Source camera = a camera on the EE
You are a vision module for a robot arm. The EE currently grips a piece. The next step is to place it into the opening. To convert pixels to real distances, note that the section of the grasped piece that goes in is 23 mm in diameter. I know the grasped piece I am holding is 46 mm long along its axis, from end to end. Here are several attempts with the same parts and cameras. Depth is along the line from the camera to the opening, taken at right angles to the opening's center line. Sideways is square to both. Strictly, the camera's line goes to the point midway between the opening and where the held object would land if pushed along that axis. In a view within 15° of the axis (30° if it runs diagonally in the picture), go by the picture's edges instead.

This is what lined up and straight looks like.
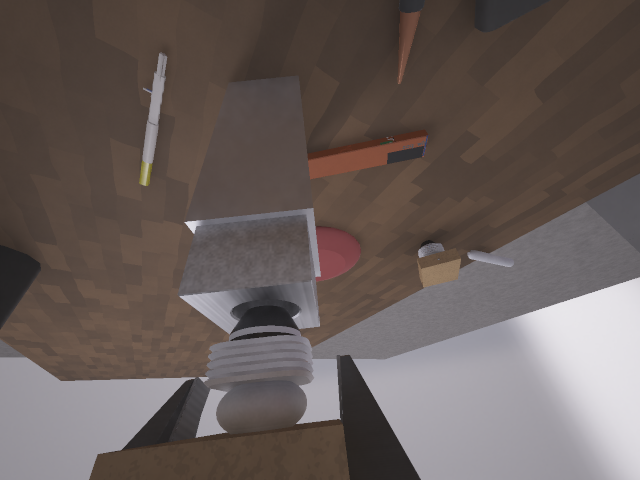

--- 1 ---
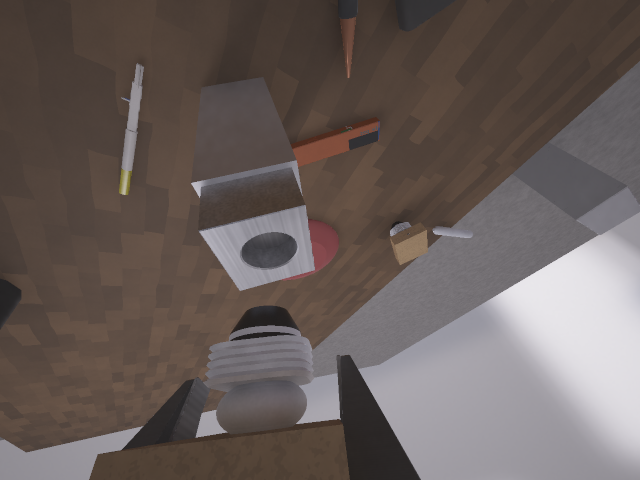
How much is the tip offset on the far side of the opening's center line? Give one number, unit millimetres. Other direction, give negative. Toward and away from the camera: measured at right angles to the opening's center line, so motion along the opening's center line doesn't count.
1.5
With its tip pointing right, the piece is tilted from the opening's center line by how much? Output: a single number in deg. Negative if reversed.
10
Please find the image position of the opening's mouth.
(270, 252)
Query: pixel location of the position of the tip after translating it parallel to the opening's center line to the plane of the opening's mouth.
(258, 256)

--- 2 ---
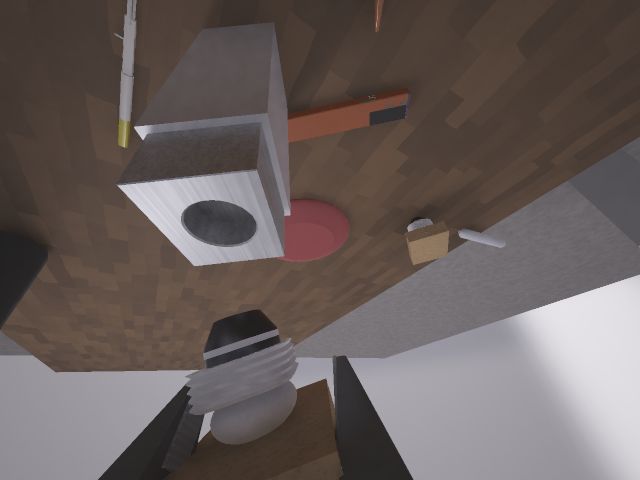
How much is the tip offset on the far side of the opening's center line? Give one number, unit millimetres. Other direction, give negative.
13.8
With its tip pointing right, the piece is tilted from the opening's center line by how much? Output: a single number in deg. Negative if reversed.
-18
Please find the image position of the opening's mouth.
(221, 226)
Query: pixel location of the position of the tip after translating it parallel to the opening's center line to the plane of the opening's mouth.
(244, 251)

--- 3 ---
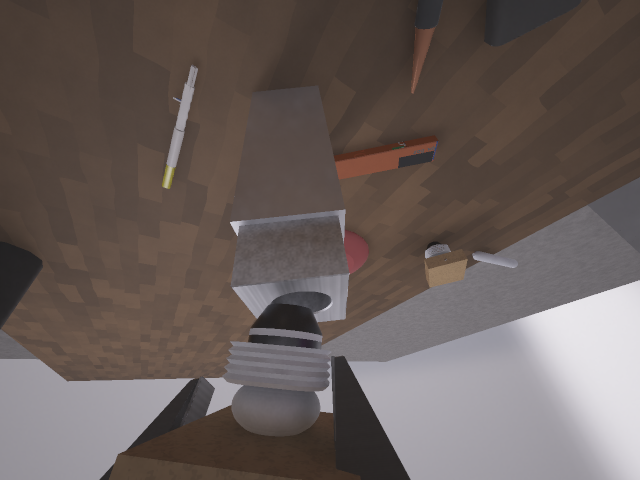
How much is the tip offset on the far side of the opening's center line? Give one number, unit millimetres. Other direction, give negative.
-10.7
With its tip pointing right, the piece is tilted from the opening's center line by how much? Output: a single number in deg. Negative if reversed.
9
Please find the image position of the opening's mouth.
(301, 305)
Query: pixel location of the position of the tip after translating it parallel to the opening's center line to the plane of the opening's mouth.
(289, 293)

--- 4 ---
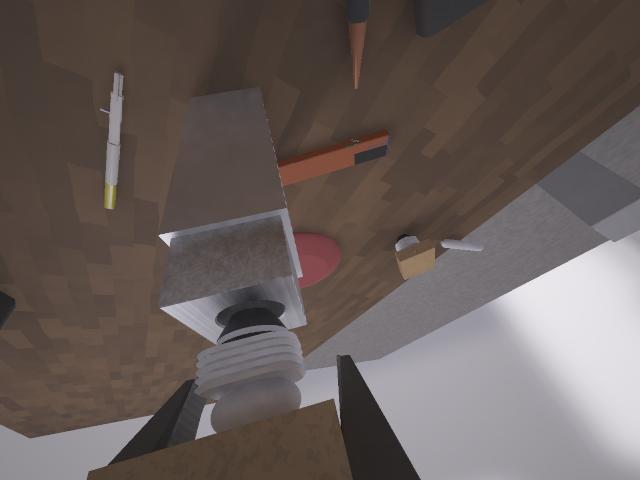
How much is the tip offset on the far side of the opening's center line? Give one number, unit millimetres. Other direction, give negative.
0.1
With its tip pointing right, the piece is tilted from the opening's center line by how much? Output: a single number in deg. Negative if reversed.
0
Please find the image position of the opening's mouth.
(252, 316)
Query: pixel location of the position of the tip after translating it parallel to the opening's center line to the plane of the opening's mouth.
(252, 316)

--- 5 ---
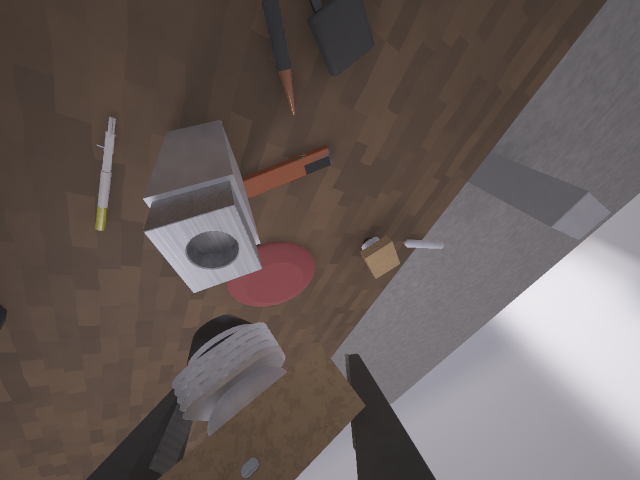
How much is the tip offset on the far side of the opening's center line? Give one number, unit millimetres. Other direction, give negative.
-1.6
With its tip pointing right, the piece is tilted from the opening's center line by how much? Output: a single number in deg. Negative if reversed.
-19
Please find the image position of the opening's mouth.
(213, 251)
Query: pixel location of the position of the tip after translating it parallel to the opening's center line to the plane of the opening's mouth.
(211, 248)

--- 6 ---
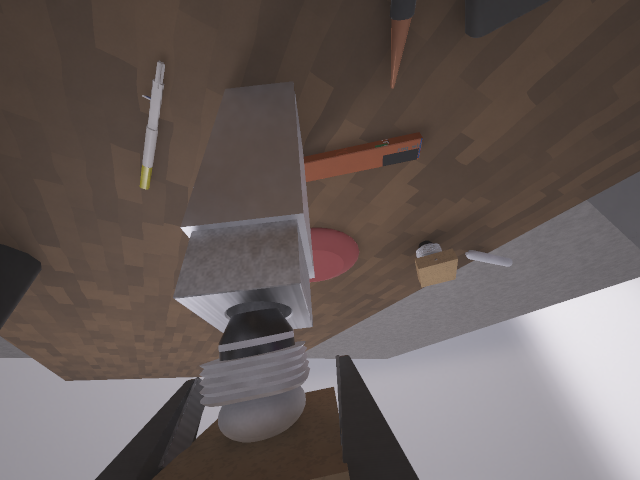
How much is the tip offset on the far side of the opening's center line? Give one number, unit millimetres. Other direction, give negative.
-8.6
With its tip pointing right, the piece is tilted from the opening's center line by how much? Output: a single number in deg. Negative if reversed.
-9
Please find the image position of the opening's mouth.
(259, 314)
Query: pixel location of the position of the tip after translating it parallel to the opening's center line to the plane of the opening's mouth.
(255, 305)
